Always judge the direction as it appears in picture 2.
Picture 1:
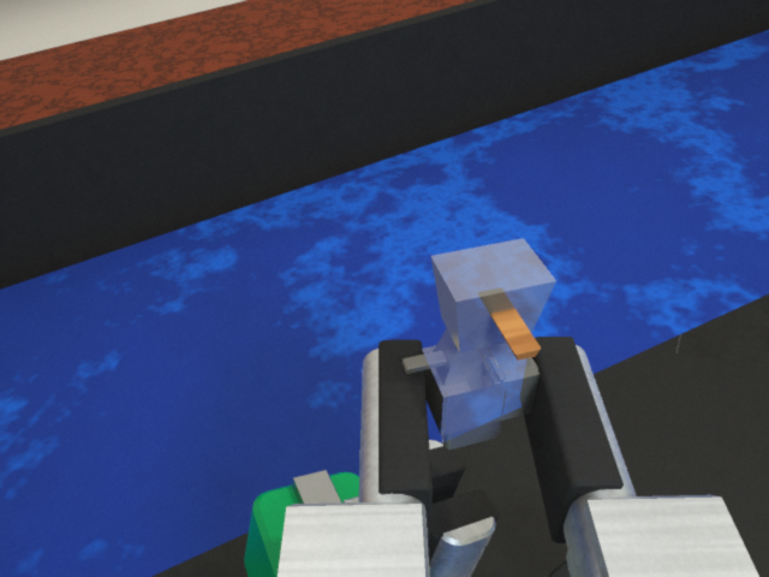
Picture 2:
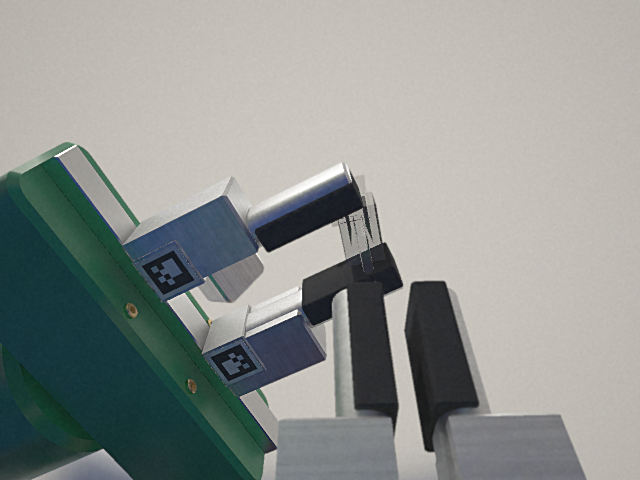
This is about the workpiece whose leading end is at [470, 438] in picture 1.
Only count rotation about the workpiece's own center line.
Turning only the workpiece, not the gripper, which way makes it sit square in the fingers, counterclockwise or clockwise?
Counterclockwise
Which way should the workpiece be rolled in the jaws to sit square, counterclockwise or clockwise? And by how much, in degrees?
15° counterclockwise
